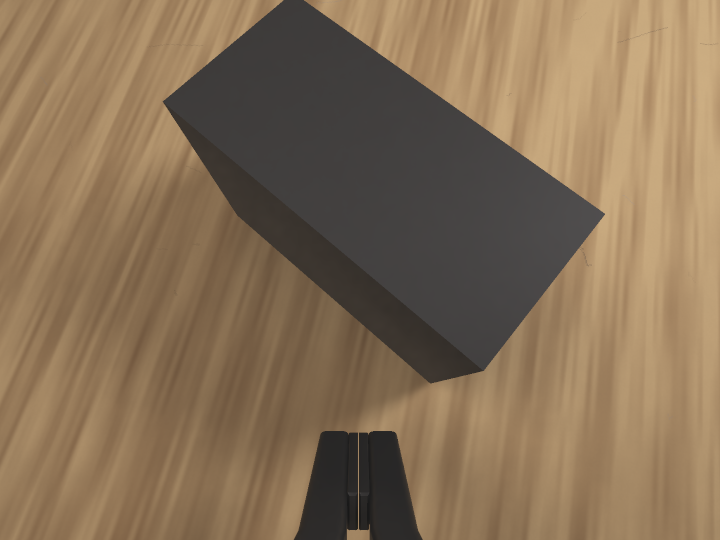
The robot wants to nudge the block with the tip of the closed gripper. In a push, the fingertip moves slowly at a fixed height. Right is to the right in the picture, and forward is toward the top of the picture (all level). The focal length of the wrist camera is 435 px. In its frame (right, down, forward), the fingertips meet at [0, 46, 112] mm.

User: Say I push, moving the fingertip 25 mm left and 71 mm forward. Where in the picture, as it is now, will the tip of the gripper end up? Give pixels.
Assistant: [275, 198]

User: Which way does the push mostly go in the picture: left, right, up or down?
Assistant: up

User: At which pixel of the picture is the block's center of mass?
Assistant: [371, 214]

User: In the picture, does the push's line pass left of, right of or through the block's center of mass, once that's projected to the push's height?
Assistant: Left of it

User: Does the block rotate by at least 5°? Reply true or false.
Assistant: true

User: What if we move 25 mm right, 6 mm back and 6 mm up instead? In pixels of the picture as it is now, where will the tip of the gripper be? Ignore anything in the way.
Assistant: [462, 475]

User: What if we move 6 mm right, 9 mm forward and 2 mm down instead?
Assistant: [380, 411]
